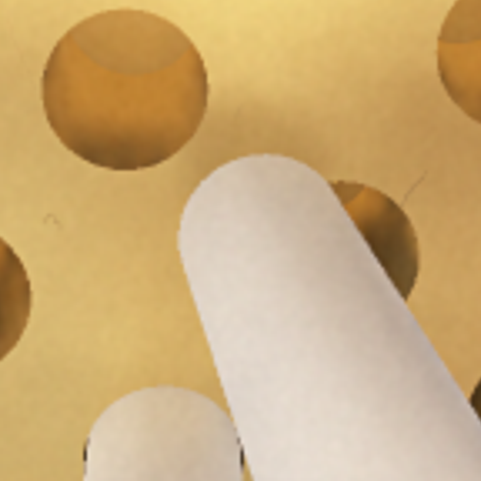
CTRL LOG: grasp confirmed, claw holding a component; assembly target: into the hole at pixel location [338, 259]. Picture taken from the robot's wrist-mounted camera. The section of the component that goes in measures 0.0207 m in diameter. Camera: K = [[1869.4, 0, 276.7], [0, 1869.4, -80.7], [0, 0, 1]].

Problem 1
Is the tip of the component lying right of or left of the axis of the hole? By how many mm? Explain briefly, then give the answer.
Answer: Tip at (260, 233), hole at (338, 259)
Gap along the axis ≈ 13.6 mm
Pushed straight in, it lands at (256, 199)
Its miss has a component of 69.3 px left
Scale that way ≈ 7.59 px/mm
Offset = 69.3 / 7.59 = 9.1 mm
Answer: Left, 9.1 mm
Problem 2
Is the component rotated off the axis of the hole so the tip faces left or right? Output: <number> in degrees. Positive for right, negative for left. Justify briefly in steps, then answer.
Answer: Tip at (260, 233)
50 mm back along its center line: (335, 390)
If it were straight, that would be at (283, 398)
The difference has a component of 52.8 px right
At about 10.22 px/mm, that's 52.8 / 10.22 = 5.2 mm
Its rear end leans asin(5.2 / 50) = 6° that way, so its tip points left
Answer: -6
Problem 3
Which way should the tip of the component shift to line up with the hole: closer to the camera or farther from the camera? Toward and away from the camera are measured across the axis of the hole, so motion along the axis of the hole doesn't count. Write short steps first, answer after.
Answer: Tip at (260, 233), hole at (338, 259)
Gap along the axis ≈ 13.6 mm
Pushed straight in, it lands at (256, 199)
Its miss has a component of 74.8 px closer to the camera
Scale that way ≈ 7.28 px/mm
Offset = 74.8 / 7.28 = 10.3 mm
Answer: Farther
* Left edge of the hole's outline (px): (259, 275)
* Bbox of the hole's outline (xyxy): [257, 181, 419, 336]
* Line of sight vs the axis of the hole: 20°
